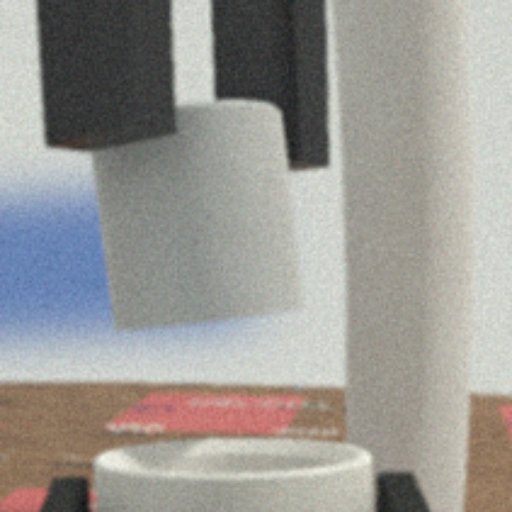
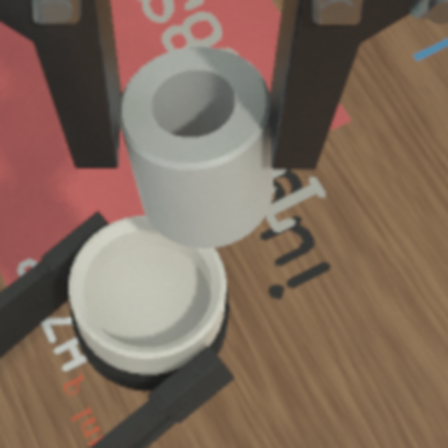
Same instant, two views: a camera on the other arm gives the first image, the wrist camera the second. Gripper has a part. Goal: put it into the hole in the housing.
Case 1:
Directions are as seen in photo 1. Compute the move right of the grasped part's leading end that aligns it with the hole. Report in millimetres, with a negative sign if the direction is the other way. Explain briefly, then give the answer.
Leading end at (209, 317), hole at (232, 454)
Gap along the axis ≈ 18.7 mm
Pushed straight in, it lands at (212, 437)
Its miss has a component of 19.2 px left
Scale that way ≈ 6.85 px/mm
Offset = 19.2 / 6.85 = 2.8 mm
Answer: 2.8

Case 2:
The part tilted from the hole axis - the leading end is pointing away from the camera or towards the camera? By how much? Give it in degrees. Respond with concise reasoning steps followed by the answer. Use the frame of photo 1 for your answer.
If it were straight, the part would be seen about 91° from end-on
It's seen about 88° from end-on
Its tail end leans 91 - 88 = 3° towards the camera, so its leading end points away from the camera
Answer: 3° away

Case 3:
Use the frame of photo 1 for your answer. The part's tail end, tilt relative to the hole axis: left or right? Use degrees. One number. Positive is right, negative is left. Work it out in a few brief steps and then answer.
Leading end at (209, 317)
30 mm back along its center line: (184, 126)
If it were straight, that would be at (203, 126)
The difference has a component of 18.5 px left
At about 6.51 px/mm, that's 18.5 / 6.51 = 2.8 mm
Its tail end leans asin(2.8 / 30) = 5° that way, so its leading end points right
Answer: -5

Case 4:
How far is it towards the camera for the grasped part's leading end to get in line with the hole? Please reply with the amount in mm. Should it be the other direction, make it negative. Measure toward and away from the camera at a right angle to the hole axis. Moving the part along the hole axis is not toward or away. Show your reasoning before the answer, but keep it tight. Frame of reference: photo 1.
Photo 1: leading end at (209, 317), hole at (232, 454)
Photo 2: leading end at (206, 190), hole at (147, 283)
Let g be the gap along the axis, d the offset away from photo 1's camera, and s the offset to the right in photo 1
s ≈ -2.8 mm
In photo 1 it looks 21.1 mm out along the axis: 0.99 g + 0.13 d = 21.1
In photo 2 it looks 15.5 mm across the axis (right is positive): 0.86 d + 0.52 s = 15.5
Solving: g = 18.7 mm, d = 19.7 mm
Answer: 19.7
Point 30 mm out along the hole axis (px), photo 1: (226, 231)
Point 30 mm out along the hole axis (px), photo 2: (140, 223)
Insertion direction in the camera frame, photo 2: [0.02, 0.40, 0.92]
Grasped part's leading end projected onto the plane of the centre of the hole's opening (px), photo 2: (205, 229)
